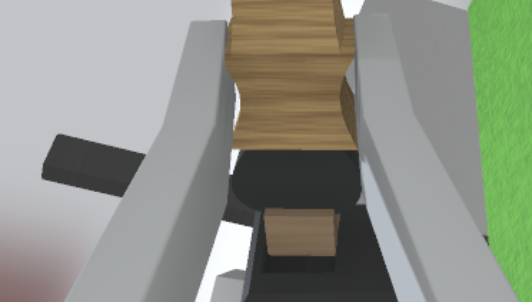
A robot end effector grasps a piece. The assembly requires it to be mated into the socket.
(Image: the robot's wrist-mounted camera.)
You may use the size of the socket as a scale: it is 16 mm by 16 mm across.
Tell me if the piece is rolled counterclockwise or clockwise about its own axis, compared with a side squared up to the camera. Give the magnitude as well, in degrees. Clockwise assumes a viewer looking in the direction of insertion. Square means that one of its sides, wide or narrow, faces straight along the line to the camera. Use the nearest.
10.3° clockwise

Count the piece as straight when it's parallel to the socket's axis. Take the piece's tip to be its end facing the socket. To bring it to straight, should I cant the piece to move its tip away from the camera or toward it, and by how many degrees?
Tip away from the camera, 7.3°

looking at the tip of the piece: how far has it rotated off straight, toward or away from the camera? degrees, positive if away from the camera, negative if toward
-7.3°

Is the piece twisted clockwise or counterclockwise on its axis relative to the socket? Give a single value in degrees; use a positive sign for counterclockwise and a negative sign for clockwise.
-1.8

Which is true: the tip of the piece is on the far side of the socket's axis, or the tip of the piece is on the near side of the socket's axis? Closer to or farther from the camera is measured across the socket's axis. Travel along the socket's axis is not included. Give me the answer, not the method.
Near side

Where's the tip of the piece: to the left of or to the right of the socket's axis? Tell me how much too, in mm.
2 mm right

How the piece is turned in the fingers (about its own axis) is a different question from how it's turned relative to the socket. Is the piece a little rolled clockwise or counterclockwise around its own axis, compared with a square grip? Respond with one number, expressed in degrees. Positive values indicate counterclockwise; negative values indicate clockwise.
-7.3
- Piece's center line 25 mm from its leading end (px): (299, 148)
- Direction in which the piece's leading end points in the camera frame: [0.02, 0.89, 0.45]
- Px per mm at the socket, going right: 4.2
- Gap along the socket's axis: 4 mm
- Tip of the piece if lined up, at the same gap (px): (299, 231)
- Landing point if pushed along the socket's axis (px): (307, 242)
